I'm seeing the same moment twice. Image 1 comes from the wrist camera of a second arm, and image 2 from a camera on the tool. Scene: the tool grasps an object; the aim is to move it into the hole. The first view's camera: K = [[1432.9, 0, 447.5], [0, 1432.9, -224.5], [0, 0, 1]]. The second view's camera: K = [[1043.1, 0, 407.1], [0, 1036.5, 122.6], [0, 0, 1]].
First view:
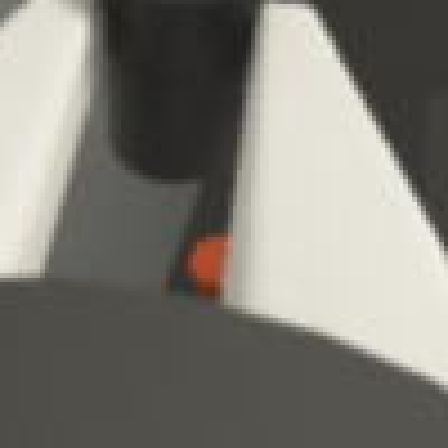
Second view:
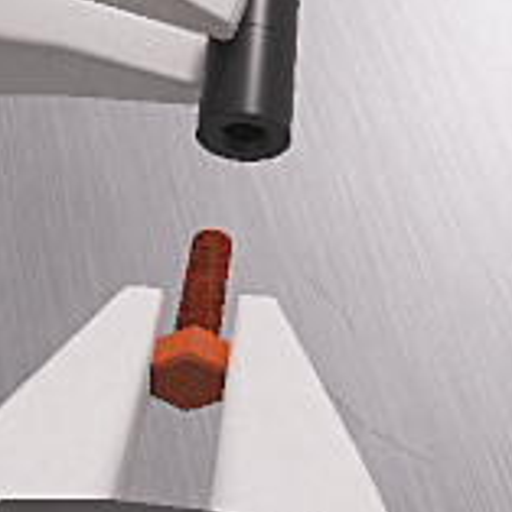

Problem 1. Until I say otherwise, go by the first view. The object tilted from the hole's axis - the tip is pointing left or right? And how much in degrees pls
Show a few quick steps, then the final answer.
Tip at (213, 258)
10 mm back along its center line: (251, 312)
If it were straight, that would be at (209, 309)
The difference has a component of 41.4 px right
At about 10.06 px/mm, that's 41.4 / 10.06 = 4.1 mm
Its tail end leans asin(4.1 / 10) = 24° that way, so its tip points left
Final answer: Left, 24°
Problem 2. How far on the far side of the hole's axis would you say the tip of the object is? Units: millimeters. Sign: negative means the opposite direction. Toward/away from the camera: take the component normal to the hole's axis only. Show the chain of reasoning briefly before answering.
The first view: tip at (213, 258), hole at (178, 120)
The second view: tip at (212, 243), hole at (243, 137)
Let g be the gap along the axis, d the offset away from the first view's camera, and s the offset to the right in the first view
s ≈ 3.8 mm
In the first view it looks 12.8 mm out along the axis: 0.57 g - 0.82 d + 0.02 s = 12.8
In the second view it looks 13.2 mm out along the axis: 0.85 g + 0.05 d - 0.52 s = 13.2
Solving: g = 18.0 mm, d = -3.0 mm
Final answer: -3.0
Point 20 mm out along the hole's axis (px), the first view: (174, 239)
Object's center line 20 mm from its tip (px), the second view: (191, 363)
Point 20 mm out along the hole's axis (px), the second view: (232, 273)
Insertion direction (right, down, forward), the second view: [-0.01, -0.84, 0.54]
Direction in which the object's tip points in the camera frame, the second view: [-0.05, -0.54, 0.84]
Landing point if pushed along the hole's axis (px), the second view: (224, 119)
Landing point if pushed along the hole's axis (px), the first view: (220, 151)
